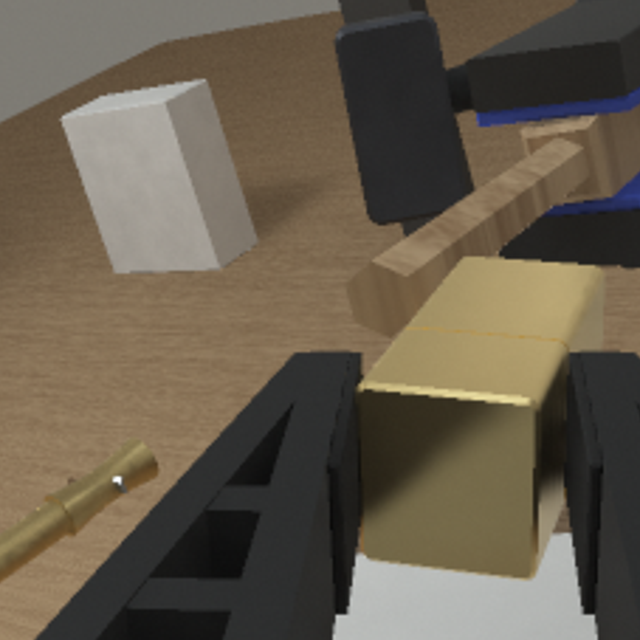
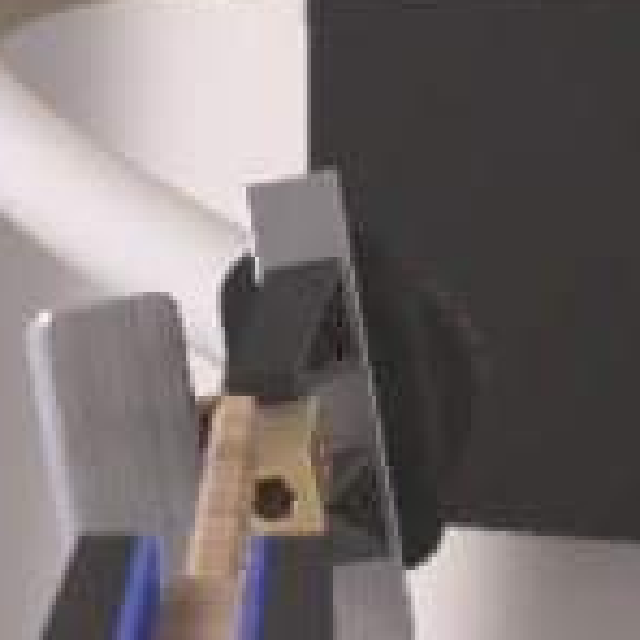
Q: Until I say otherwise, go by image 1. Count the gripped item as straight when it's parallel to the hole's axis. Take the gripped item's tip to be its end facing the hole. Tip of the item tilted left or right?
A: Left

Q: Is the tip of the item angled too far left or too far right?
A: Too far left

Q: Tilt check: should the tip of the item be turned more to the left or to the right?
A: right

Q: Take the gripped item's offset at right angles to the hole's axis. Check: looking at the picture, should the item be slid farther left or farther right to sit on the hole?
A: Farther right

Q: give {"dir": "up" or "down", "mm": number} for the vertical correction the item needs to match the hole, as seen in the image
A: {"dir": "down", "mm": 1.9}

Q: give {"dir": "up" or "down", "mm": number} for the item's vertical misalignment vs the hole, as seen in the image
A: {"dir": "up", "mm": 1.9}

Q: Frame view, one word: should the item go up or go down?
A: down
